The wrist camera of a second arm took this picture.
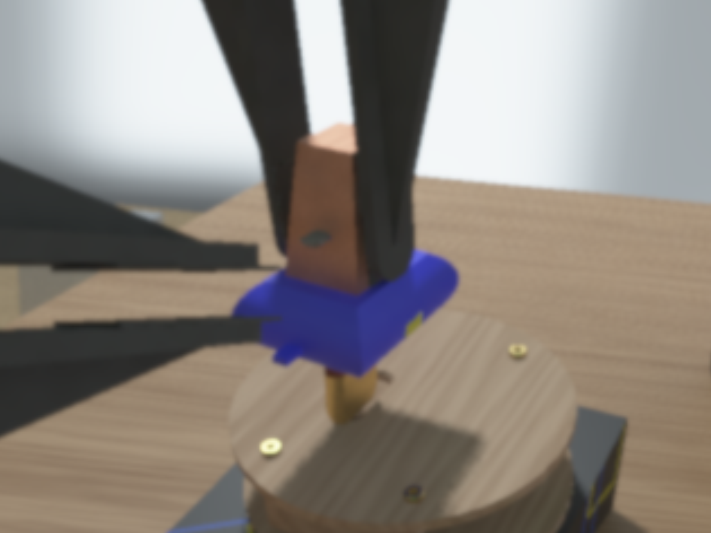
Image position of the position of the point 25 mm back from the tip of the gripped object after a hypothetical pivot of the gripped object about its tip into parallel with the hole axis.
(341, 319)

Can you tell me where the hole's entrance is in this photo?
(363, 394)

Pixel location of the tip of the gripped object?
(352, 408)

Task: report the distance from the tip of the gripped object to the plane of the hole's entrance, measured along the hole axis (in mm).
1

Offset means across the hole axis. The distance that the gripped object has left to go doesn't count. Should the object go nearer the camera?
No

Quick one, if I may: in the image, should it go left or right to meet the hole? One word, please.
right

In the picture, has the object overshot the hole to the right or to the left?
It has overshot to the left.

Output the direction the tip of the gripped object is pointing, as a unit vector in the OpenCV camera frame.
[-0.01, 0.84, 0.54]

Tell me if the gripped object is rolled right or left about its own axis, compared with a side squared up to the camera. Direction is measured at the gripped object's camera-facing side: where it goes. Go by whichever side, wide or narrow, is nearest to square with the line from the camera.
Left

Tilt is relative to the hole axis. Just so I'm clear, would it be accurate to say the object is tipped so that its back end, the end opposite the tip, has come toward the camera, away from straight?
No

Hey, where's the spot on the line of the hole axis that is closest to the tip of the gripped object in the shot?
(363, 392)

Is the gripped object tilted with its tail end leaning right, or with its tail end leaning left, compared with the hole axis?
Right

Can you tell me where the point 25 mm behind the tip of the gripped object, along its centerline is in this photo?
(349, 315)

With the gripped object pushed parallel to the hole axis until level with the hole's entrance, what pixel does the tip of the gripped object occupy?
(352, 410)

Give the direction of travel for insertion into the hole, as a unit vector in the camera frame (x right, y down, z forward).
[0.07, 0.81, 0.58]

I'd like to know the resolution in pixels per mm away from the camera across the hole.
2.5
